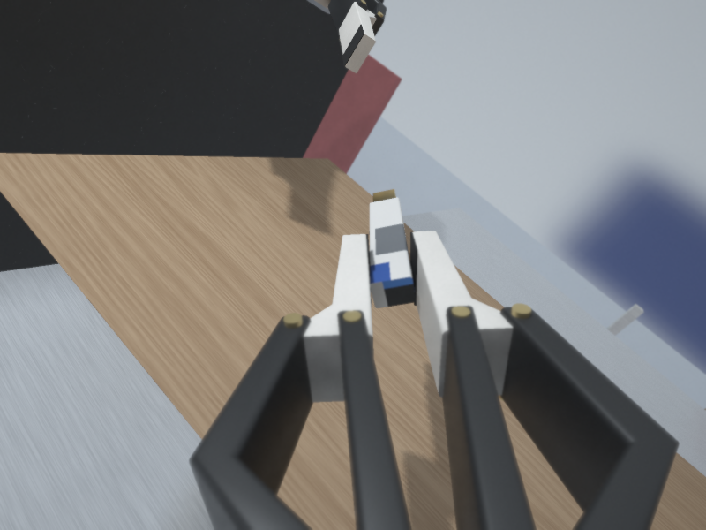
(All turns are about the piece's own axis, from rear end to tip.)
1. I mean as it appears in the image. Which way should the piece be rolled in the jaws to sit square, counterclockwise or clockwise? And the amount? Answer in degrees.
Clockwise, 10°
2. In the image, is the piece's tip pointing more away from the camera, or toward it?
Away
